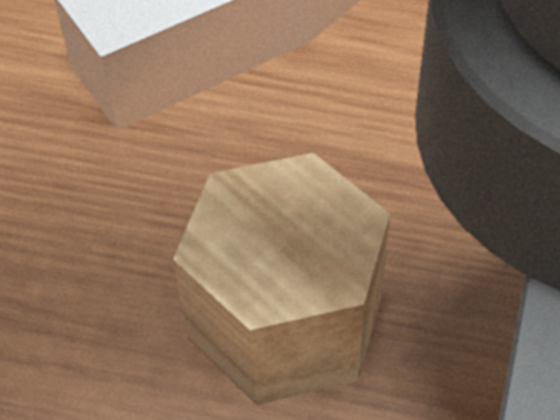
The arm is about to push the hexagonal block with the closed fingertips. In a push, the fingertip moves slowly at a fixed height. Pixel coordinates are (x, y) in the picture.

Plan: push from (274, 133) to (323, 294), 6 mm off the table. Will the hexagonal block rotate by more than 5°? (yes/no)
yes

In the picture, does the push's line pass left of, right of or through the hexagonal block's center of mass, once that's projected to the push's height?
Right of it

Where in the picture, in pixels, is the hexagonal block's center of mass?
(285, 278)

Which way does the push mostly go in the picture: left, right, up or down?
down
